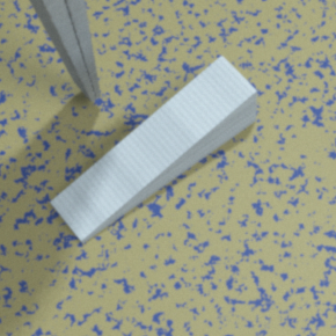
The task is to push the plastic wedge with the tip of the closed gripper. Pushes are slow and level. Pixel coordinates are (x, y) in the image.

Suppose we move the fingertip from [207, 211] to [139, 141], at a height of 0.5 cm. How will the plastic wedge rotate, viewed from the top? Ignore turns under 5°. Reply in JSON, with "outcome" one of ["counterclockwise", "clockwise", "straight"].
{"outcome": "clockwise"}
